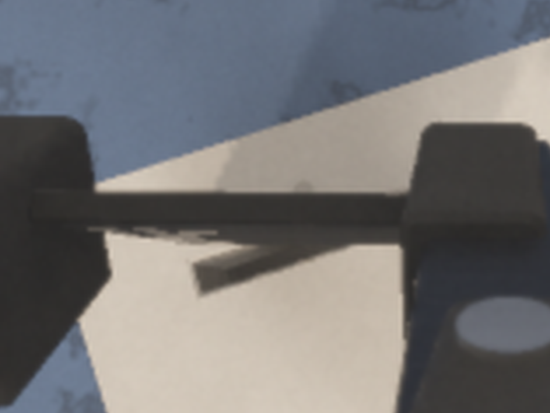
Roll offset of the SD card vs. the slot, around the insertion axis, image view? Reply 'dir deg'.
cw 19.4

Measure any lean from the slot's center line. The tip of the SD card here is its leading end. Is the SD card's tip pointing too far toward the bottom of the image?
No
